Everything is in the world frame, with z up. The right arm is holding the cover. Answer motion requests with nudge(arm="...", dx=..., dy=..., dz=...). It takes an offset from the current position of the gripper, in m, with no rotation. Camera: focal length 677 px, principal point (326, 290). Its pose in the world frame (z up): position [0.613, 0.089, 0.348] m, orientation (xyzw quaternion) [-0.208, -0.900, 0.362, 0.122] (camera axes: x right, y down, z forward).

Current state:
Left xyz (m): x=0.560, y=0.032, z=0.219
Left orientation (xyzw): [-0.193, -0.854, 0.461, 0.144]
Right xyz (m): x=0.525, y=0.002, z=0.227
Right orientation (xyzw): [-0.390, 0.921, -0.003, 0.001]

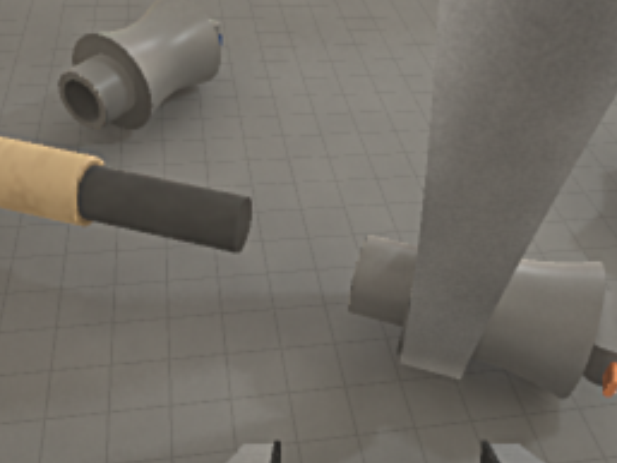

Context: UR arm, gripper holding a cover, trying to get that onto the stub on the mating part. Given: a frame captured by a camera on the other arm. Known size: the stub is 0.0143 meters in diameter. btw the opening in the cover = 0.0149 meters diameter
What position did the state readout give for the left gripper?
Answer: x=0.560, y=0.032, z=0.219
